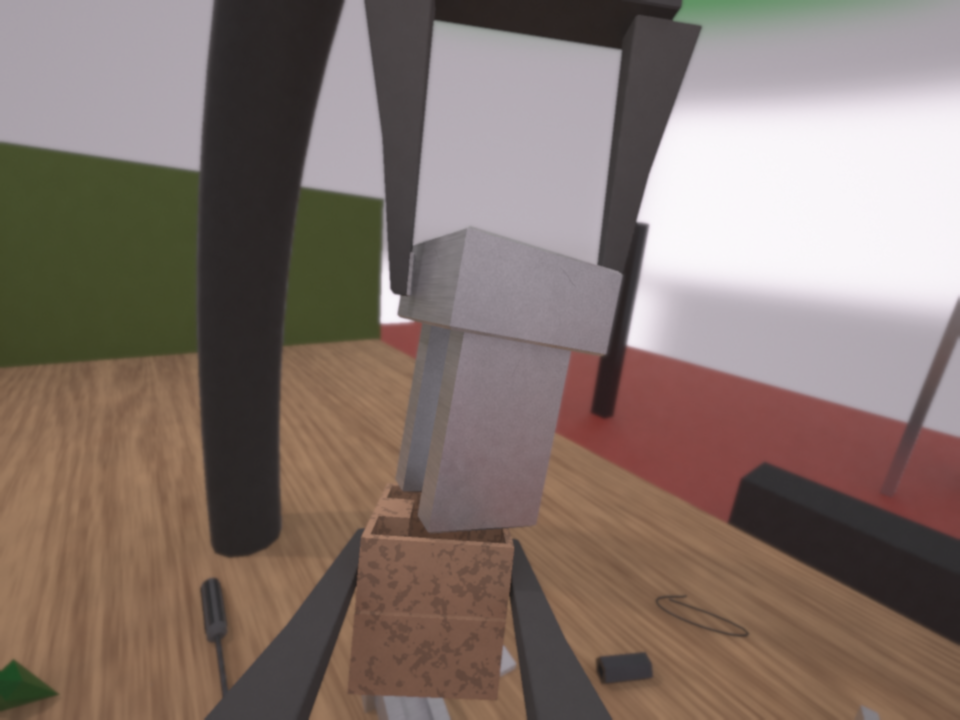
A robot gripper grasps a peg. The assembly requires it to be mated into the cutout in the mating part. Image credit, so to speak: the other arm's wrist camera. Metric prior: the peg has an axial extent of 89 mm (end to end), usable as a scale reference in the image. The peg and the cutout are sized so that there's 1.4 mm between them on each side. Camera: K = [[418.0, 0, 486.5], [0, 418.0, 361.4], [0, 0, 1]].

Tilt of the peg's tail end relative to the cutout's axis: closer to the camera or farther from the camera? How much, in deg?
1 deg closer

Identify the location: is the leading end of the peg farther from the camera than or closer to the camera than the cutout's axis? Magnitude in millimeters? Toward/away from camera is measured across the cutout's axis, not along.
1 mm farther

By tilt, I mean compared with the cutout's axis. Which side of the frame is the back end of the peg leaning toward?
Right

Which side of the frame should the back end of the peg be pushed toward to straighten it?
Left

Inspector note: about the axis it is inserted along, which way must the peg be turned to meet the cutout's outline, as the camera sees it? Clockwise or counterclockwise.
clockwise

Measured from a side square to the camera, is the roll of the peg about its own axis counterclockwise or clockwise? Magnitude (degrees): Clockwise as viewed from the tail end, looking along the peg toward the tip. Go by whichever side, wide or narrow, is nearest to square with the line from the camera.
28 deg counterclockwise

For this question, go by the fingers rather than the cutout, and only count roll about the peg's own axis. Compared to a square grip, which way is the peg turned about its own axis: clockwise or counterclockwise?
counterclockwise

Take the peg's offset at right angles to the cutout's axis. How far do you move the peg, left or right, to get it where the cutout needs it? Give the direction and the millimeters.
7 mm left
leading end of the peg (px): x=461, y=504
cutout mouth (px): x=441, y=510
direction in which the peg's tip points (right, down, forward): [-0.18, 0.98, 0.08]
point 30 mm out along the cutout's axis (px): x=450, y=428
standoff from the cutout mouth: 3 mm
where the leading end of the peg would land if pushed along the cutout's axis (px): x=460, y=511
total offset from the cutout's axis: 7 mm
